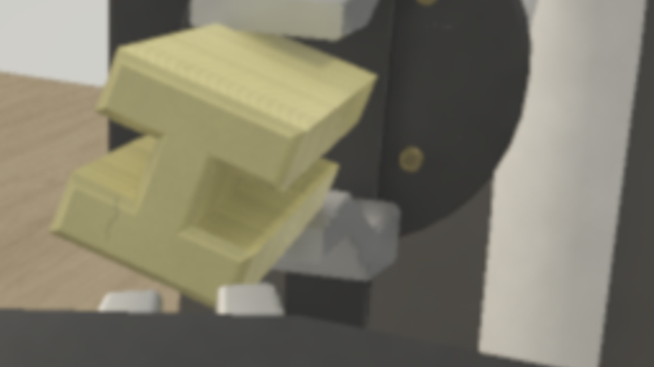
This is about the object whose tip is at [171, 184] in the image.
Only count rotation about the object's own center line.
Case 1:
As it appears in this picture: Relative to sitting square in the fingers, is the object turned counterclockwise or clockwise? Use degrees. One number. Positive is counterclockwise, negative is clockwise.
-18

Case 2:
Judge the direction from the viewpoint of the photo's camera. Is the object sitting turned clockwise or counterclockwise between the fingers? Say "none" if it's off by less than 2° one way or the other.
clockwise

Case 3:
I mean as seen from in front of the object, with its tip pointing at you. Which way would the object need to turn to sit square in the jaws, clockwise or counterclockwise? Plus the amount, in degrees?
18° counterclockwise

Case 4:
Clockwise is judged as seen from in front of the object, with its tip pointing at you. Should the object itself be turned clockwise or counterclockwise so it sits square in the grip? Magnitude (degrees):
18° counterclockwise
